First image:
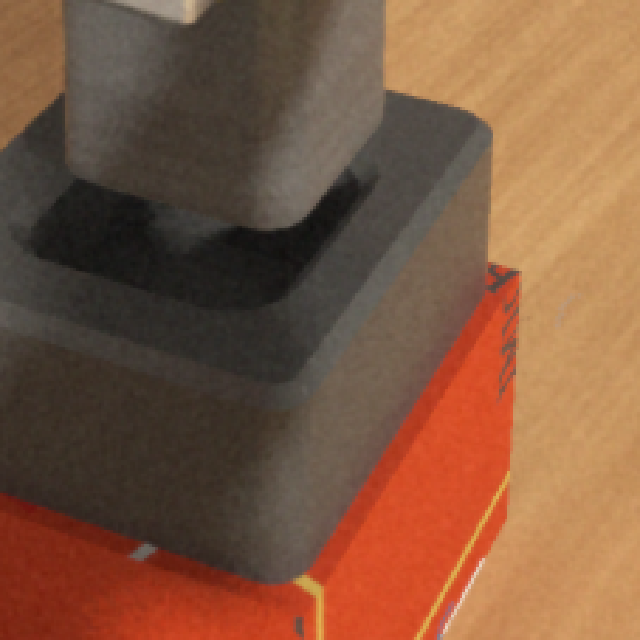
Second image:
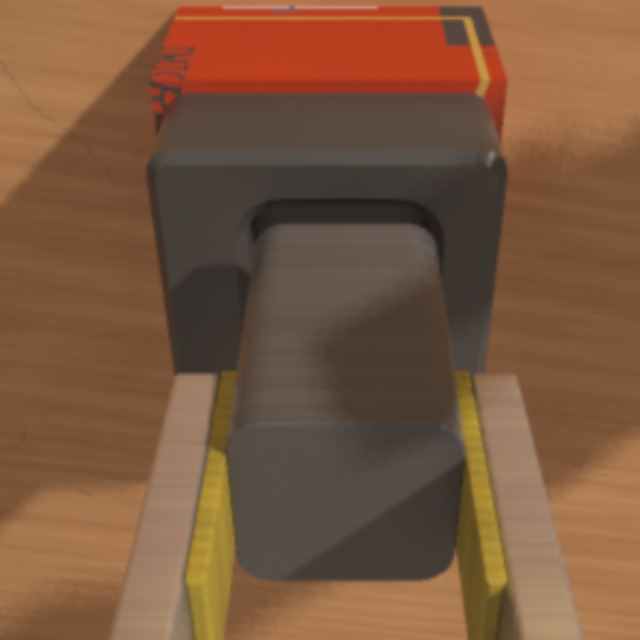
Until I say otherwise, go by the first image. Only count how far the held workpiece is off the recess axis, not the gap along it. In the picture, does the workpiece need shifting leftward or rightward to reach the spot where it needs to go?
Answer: It needs shifting leftward.
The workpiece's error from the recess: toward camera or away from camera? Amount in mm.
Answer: Toward camera, 2.9 mm.
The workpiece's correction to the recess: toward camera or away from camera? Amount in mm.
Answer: Away from camera, 2.9 mm.
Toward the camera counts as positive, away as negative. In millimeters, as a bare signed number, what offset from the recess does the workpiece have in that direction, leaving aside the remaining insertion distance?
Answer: 2.9
